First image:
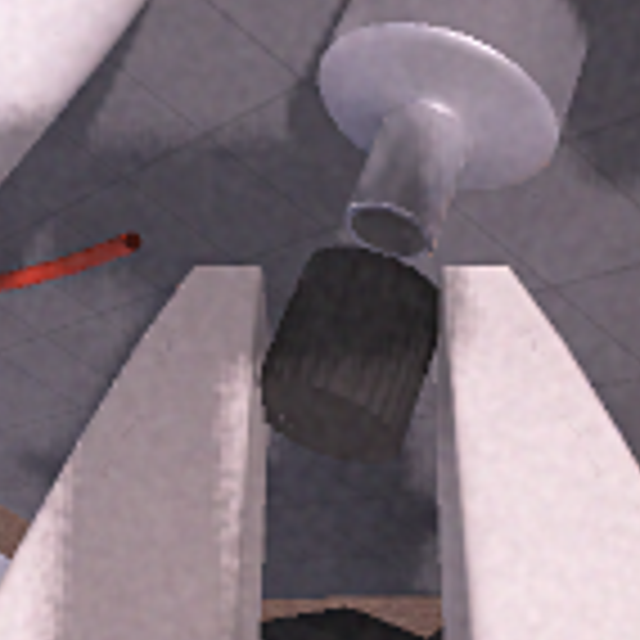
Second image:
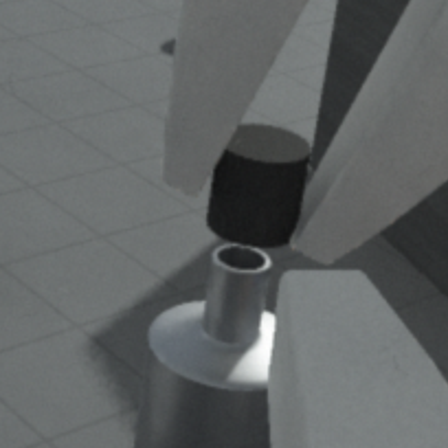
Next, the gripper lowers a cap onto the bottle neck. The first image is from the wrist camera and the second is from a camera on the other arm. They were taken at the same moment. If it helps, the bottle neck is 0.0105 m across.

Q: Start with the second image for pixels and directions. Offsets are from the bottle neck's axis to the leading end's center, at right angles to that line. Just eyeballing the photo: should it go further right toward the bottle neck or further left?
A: It should go further left.
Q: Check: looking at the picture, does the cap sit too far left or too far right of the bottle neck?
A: Too far right
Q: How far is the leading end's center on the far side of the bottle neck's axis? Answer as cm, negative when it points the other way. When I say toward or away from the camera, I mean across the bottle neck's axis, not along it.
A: -0.07
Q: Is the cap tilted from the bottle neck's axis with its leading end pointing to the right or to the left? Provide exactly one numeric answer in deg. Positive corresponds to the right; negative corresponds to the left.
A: 0
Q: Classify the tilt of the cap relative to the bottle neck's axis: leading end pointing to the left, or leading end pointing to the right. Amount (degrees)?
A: 0 degrees
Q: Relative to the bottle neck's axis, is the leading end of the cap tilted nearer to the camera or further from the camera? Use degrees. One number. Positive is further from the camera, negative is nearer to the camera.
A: 0
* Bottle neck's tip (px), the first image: (388, 232)
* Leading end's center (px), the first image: (375, 290)
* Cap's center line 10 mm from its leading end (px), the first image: (344, 370)
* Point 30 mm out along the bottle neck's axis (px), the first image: (289, 484)
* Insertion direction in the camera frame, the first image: [0.33, -0.75, 0.57]
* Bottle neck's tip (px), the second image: (241, 258)
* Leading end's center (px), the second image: (251, 226)
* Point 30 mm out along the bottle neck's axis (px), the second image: (265, 102)
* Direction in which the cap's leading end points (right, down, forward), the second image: [-0.10, 0.92, 0.38]
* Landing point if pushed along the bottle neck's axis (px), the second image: (246, 260)
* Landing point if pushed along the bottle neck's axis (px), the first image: (395, 238)
